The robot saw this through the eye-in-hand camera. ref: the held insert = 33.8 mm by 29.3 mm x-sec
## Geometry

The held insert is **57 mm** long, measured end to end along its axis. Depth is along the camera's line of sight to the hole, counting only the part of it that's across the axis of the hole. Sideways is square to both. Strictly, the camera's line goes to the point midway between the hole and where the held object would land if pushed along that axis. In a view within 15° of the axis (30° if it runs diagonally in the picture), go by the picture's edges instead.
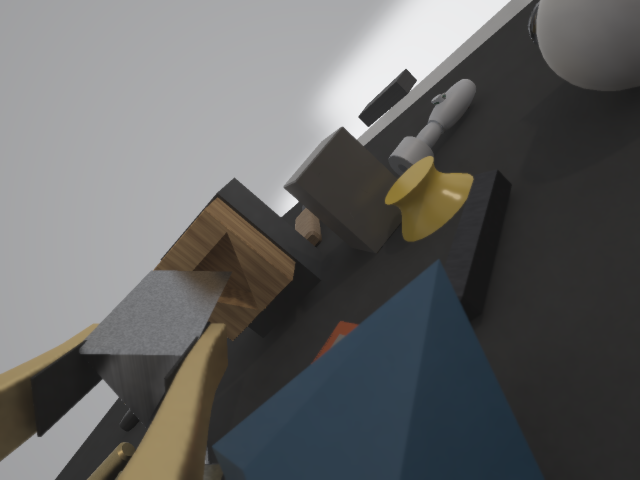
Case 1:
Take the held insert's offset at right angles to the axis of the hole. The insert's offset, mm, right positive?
-6.5 mm

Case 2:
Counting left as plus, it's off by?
6.5 mm

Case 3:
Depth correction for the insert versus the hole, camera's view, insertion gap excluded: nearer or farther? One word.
nearer

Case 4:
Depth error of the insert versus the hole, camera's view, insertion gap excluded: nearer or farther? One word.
farther
